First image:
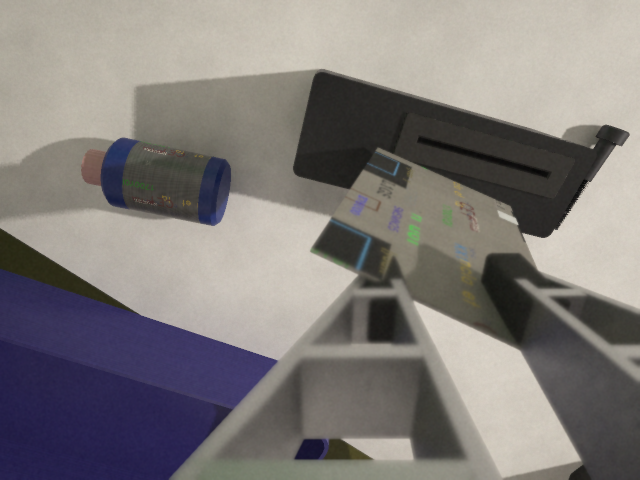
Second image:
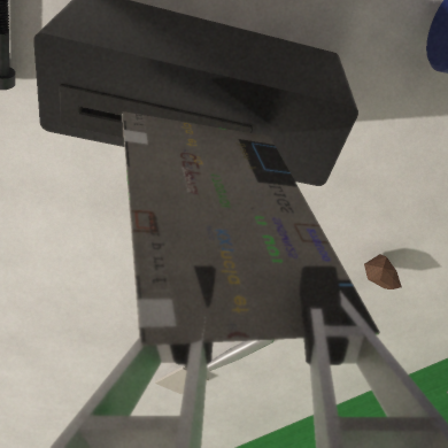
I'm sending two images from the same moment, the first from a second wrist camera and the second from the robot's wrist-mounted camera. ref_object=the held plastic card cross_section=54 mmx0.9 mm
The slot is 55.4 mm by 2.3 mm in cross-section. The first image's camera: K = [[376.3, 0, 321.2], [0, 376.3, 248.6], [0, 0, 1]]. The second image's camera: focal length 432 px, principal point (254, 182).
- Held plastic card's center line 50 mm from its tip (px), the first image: (442, 231)
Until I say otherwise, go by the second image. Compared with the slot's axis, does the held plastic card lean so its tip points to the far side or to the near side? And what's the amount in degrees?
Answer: Far side, 6°
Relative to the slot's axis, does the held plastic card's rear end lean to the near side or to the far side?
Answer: Near side
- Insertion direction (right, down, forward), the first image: [0.00, -0.45, 0.89]
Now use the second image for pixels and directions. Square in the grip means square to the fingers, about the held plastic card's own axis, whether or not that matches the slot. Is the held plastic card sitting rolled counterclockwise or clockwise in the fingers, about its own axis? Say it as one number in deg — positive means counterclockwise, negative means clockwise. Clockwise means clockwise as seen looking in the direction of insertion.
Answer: -20
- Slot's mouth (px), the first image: (484, 158)
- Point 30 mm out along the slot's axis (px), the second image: (140, 177)
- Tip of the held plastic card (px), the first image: (442, 177)
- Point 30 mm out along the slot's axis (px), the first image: (520, 180)
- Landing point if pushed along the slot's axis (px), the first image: (437, 171)
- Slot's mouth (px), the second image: (156, 126)
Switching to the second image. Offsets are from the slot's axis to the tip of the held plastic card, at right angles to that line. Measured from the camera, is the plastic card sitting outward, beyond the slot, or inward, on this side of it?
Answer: Inward
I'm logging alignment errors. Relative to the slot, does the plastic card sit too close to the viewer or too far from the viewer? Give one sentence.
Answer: It sits too close to the viewer.
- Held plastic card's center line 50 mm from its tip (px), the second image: (233, 220)
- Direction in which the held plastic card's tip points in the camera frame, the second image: [-0.27, -0.60, 0.75]
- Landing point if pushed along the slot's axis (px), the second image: (203, 114)
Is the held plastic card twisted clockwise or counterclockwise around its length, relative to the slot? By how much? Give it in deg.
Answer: Clockwise, 6°
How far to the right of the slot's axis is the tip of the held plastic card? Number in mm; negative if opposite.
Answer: 15.2
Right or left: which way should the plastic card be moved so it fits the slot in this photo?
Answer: left
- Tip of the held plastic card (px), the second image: (201, 125)
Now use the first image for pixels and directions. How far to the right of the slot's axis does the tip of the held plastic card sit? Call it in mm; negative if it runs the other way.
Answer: -17.8
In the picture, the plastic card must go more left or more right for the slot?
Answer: More right
